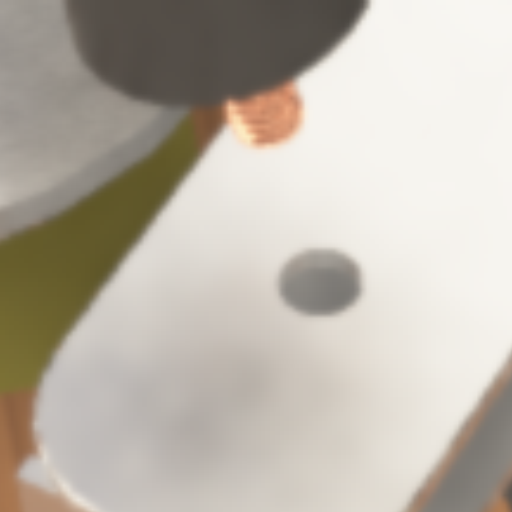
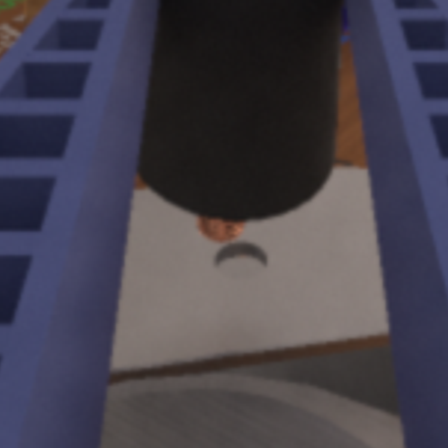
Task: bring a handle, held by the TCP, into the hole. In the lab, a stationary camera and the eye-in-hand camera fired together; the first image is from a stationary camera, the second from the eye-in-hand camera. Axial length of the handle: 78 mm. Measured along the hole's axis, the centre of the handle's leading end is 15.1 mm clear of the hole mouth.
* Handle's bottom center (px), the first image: [269, 122]
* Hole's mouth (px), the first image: [320, 282]
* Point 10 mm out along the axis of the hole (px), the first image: [317, 217]
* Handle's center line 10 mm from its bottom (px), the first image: [246, 51]
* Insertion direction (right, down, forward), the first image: [0.00, 0.44, 0.90]
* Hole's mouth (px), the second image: [241, 260]
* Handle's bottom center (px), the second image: [220, 224]
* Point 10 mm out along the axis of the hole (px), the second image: [240, 212]
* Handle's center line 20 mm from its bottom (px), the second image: [231, 133]
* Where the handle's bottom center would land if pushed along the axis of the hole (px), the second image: [221, 298]
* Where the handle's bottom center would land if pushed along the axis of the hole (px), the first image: [276, 222]

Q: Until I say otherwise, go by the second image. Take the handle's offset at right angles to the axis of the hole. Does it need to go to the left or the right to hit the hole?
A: right

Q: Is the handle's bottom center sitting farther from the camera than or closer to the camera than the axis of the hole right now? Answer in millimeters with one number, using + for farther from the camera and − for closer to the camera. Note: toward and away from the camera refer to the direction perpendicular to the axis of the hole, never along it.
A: -9.0

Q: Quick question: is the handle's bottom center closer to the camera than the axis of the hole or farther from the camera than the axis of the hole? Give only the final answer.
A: Closer

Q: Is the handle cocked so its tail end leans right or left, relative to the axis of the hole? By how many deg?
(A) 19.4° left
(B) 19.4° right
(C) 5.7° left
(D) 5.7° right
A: D

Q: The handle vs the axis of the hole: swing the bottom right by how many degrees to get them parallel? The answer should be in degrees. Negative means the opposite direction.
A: +5.7

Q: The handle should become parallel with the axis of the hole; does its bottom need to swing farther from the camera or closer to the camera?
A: Closer

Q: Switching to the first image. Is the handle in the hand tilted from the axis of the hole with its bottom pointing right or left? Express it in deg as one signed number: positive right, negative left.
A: +11.1
